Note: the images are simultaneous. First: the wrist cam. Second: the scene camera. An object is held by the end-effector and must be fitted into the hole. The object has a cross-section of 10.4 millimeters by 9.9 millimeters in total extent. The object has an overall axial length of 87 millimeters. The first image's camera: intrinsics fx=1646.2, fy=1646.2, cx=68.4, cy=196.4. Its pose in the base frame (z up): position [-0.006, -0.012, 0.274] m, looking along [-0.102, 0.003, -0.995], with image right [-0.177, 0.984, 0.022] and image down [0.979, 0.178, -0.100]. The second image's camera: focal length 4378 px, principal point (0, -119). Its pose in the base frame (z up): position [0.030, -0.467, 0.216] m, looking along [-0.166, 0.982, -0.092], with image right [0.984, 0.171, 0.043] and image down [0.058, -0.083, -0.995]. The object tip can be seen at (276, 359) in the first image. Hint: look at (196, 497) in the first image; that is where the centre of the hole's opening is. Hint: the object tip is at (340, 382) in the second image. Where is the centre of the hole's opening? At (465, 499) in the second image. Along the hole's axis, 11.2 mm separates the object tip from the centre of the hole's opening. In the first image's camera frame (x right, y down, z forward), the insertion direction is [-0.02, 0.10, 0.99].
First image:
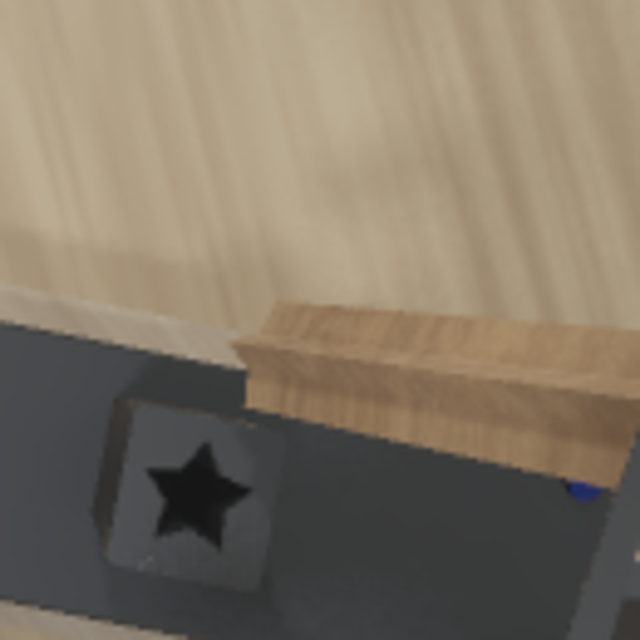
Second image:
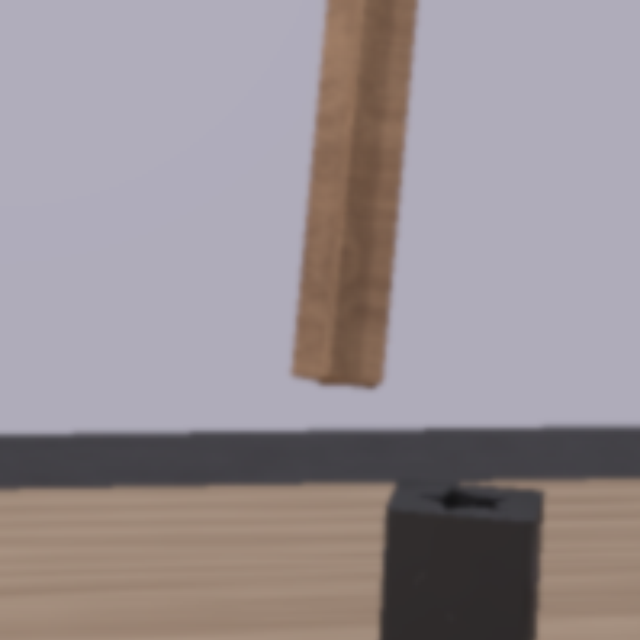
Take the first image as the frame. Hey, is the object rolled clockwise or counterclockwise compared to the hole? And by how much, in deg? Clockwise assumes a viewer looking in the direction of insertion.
Counterclockwise, 11°

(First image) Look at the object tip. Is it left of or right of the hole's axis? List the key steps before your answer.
Tip at (276, 359), hole at (196, 497)
Gap along the axis ≈ 11.2 mm
Pushed straight in, it lands at (259, 359)
Its miss has a component of 64.4 px right
Scale that way ≈ 9.89 px/mm
Offset = 64.4 / 9.89 = 6.5 mm
Final answer: Right

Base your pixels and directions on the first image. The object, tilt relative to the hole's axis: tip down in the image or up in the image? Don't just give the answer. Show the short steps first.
Tip at (276, 359)
50 mm back along its center line: (618, 411)
If it were straight, that would be at (390, 357)
The difference has a component of 54.9 px down in the image
At about 15.44 px/mm, that's 54.9 / 15.44 = 3.6 mm
Its rear end leans asin(3.6 / 50) = 4° that way, so its tip points up in the image
Final answer: Up

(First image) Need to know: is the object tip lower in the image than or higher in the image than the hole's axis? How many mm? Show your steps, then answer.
Tip at (276, 359), hole at (196, 497)
Gap along the axis ≈ 11.2 mm
Pushed straight in, it lands at (259, 359)
Its miss has a component of 138.2 px up in the image
Scale that way ≈ 10.0 px/mm
Offset = 138.2 / 10.0 = 13.8 mm
Final answer: Higher, 13.8 mm
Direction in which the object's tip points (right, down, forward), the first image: [-0.33, 0.02, 0.94]
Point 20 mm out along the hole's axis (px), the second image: (475, 319)
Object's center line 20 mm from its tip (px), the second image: (356, 204)
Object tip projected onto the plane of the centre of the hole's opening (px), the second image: (335, 480)

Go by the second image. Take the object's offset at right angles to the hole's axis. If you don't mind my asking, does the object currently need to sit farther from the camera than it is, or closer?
closer

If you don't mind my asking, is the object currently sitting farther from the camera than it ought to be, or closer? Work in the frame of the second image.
farther
